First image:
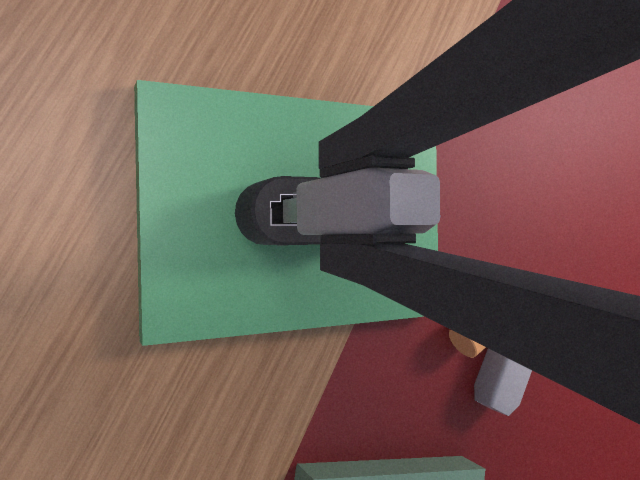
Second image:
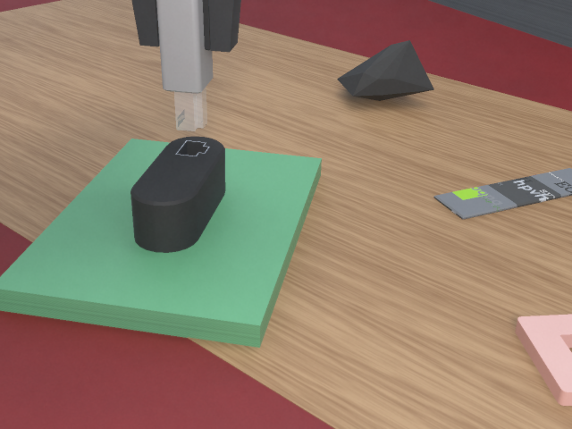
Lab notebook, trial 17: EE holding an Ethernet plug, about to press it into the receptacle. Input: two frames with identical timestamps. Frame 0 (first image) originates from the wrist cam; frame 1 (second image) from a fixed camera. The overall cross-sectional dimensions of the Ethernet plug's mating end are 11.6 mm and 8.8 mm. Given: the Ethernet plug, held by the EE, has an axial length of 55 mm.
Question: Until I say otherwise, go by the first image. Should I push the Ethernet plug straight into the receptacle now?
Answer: Yes. It's lined up and straight, so push it straight in.
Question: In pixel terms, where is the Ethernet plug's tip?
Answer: [300, 211]
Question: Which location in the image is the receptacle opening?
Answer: [289, 213]
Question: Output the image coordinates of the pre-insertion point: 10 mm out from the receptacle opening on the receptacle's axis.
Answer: [302, 211]
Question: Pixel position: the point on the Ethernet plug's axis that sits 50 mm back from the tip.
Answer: [401, 200]
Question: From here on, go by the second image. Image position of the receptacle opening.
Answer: [191, 148]
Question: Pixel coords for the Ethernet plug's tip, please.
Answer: [190, 124]
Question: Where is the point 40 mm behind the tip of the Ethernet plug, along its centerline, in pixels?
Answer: [184, 11]
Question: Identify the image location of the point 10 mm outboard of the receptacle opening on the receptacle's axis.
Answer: [190, 122]
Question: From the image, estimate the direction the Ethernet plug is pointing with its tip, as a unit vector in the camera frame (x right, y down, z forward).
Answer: [-0.01, 0.87, 0.50]
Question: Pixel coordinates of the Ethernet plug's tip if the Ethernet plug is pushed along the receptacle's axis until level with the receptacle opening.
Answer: [191, 148]
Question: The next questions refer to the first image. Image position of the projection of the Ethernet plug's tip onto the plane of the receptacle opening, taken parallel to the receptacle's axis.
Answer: [289, 213]
